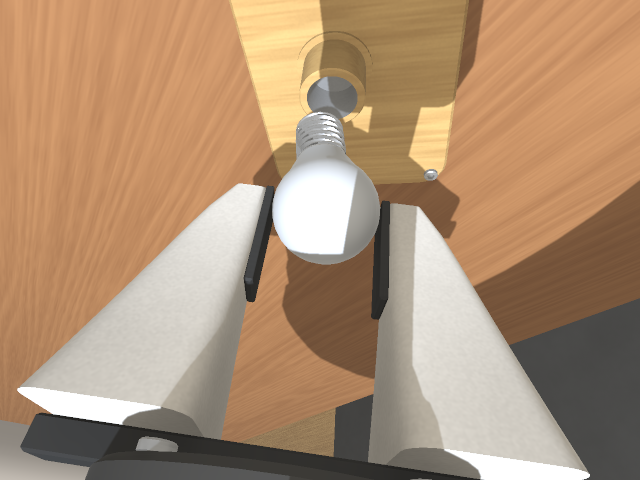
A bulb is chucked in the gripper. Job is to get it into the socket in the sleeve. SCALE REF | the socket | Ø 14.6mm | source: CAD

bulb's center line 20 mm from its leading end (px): (323, 180)
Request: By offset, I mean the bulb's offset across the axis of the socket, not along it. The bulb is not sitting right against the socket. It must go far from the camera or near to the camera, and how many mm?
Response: Near to the camera, by 6.3 mm.
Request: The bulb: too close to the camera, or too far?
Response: Too far
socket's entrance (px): (332, 98)
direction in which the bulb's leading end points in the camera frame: [-0.04, -0.81, 0.59]
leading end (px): (319, 129)
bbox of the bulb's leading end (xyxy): [296, 110, 342, 147]
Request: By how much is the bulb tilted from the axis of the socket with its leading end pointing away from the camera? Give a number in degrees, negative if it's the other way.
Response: 0
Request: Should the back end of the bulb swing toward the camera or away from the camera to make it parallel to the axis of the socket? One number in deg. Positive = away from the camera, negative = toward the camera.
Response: 0
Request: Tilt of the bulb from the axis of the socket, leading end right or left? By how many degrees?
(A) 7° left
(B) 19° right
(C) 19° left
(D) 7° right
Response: A
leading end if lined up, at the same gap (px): (331, 112)
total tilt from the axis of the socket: 7°
